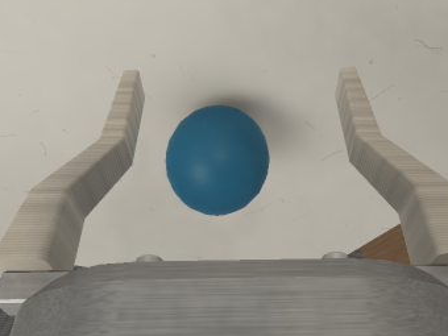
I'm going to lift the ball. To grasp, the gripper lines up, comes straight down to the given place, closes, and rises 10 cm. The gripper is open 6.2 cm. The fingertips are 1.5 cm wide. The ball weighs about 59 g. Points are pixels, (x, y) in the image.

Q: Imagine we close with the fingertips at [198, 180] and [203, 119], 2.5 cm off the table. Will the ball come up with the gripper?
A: Yes
